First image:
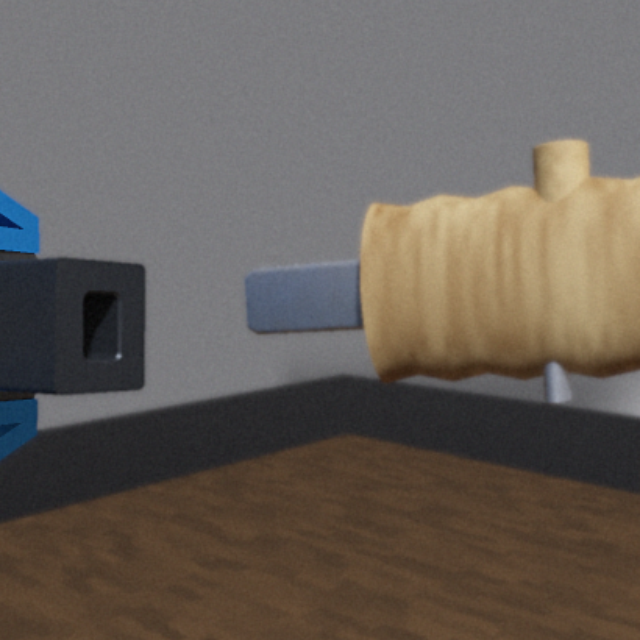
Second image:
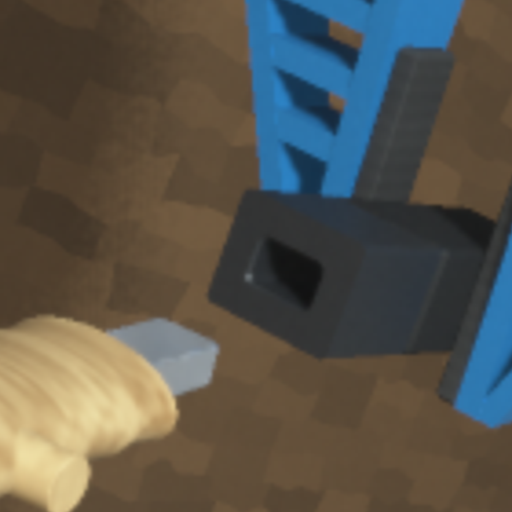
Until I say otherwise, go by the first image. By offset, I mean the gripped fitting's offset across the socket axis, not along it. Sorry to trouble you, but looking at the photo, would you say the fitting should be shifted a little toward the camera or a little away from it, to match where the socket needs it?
toward
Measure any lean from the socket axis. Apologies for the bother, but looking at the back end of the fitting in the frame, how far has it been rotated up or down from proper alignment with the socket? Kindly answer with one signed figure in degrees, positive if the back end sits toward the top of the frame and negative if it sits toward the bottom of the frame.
+3°
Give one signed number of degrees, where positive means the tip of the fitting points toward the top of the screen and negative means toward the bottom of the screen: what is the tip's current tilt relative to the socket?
-3
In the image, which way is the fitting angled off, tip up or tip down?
Tip down
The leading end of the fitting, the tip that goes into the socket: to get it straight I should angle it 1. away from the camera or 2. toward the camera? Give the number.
1
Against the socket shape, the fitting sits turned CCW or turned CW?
CCW
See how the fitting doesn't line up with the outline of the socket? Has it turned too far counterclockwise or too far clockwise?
counterclockwise
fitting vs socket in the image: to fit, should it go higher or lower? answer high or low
low
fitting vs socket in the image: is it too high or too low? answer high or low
high
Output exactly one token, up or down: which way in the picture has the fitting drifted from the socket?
up
